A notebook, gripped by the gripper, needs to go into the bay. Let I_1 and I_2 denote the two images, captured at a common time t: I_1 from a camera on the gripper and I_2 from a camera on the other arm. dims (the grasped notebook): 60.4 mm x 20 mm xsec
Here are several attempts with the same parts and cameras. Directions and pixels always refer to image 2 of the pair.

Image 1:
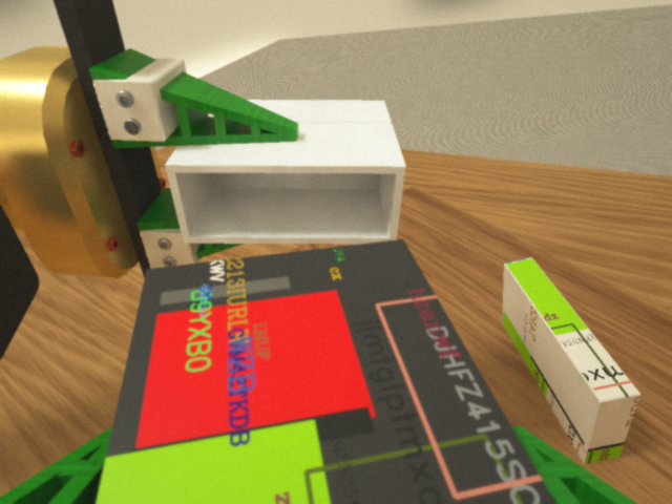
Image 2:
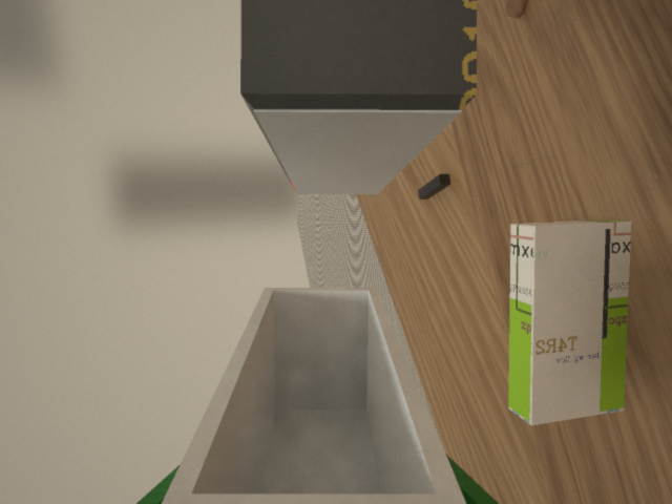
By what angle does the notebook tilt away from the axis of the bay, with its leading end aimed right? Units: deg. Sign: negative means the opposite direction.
0
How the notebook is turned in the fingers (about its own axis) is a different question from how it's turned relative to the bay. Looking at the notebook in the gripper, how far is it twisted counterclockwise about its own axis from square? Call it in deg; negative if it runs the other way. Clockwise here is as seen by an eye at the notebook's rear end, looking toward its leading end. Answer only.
0
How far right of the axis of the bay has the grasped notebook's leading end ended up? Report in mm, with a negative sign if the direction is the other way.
4
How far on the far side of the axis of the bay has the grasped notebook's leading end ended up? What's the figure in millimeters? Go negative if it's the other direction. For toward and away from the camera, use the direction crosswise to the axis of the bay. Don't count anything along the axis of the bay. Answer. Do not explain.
1
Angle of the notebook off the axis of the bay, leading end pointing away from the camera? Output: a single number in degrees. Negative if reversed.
-11
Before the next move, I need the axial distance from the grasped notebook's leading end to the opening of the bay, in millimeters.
29 mm

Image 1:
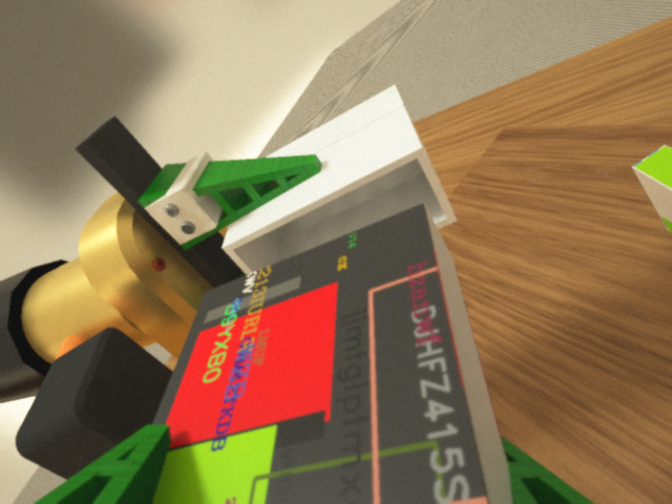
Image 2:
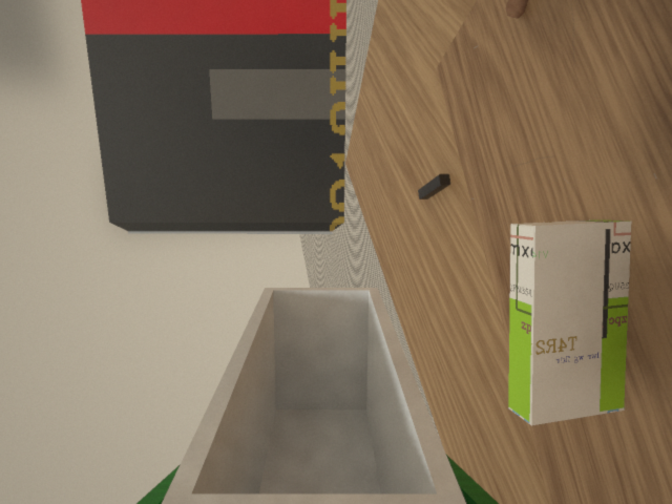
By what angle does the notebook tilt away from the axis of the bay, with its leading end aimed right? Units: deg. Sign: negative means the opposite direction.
0
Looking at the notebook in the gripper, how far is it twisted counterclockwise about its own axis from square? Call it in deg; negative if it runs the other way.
30
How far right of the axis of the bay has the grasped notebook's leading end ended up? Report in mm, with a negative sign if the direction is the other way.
-7
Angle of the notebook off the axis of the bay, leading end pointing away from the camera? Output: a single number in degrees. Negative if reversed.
4
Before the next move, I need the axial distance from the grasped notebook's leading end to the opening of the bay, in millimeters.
26 mm

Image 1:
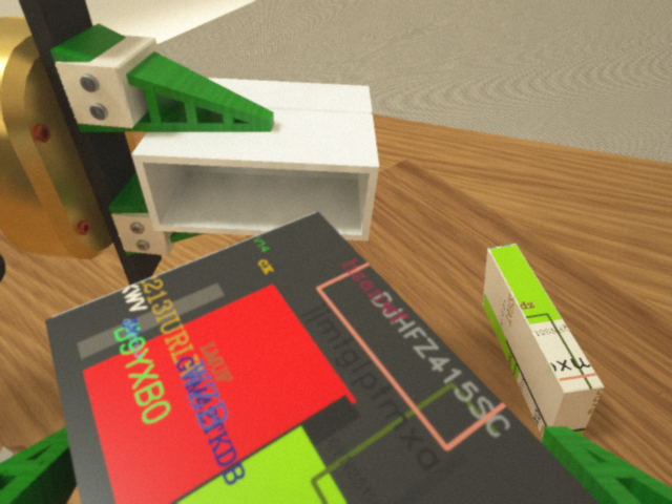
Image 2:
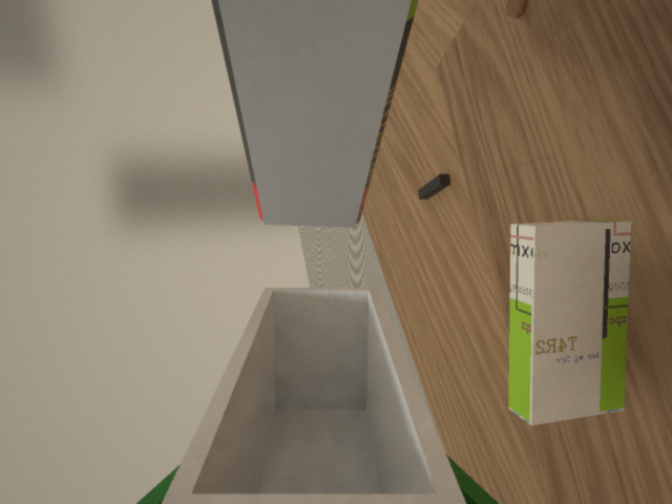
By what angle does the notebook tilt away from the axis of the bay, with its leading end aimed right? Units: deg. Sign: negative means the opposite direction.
-1
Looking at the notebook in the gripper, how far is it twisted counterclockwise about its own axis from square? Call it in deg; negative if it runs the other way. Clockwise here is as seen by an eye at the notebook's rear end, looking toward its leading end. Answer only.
-1
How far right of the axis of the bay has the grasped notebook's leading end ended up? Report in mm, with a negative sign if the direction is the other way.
-1
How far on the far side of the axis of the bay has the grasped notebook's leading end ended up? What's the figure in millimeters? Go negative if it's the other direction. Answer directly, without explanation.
-7
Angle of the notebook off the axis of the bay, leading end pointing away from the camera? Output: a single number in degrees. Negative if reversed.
-34
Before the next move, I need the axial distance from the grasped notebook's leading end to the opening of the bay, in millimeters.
35 mm
